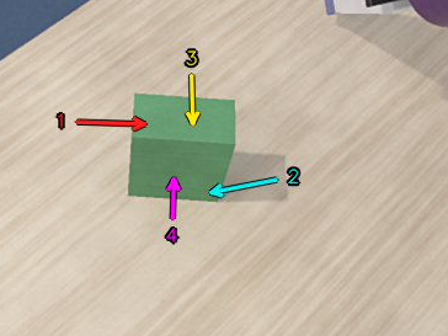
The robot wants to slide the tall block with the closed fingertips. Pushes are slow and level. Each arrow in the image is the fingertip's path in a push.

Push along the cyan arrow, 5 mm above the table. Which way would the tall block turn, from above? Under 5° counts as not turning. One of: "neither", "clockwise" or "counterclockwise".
clockwise
